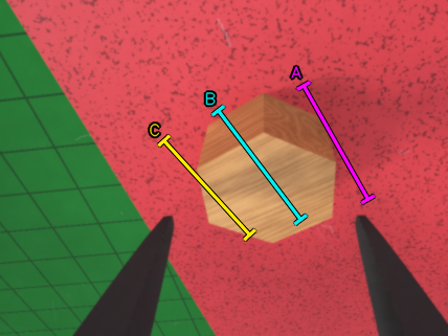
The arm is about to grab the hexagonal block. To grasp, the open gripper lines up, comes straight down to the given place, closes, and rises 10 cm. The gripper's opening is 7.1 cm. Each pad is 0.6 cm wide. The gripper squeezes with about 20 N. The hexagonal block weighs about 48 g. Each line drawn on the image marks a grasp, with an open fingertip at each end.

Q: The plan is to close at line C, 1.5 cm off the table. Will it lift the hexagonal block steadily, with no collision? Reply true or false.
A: false
